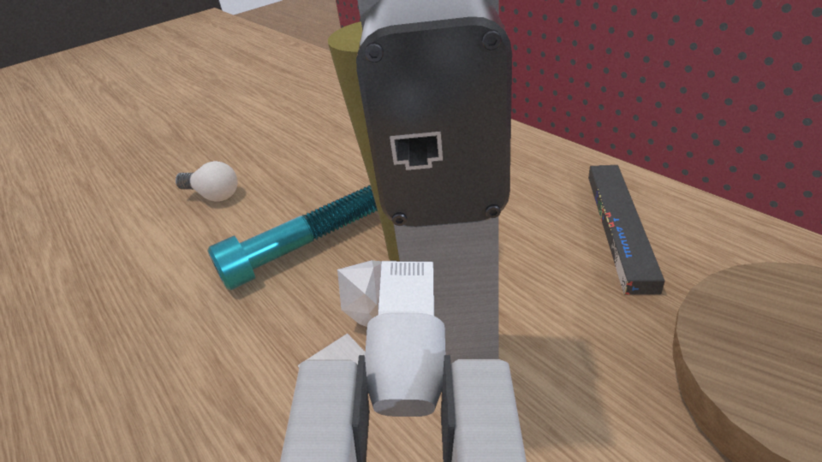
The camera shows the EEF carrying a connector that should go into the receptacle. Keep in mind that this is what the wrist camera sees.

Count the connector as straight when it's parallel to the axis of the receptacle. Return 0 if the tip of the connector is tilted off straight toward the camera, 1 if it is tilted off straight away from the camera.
0
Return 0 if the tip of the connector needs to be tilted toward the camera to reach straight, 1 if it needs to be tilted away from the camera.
1
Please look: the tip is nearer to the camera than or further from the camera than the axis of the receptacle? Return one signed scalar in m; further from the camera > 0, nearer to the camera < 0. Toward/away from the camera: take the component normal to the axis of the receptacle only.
0.0083
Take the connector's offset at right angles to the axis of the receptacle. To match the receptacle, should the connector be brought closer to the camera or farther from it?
Closer
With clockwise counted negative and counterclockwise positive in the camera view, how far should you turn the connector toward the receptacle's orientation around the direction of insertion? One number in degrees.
+6°
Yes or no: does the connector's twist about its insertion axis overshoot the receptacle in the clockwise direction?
Yes
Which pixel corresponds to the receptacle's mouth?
(416, 148)
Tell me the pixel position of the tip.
(407, 269)
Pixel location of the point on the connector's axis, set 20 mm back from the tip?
(405, 347)
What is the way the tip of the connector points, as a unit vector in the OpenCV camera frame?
[0.02, -0.76, 0.65]
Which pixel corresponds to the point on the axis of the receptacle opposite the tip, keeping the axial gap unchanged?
(418, 242)
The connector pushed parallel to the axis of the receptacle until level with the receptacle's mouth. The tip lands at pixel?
(408, 173)
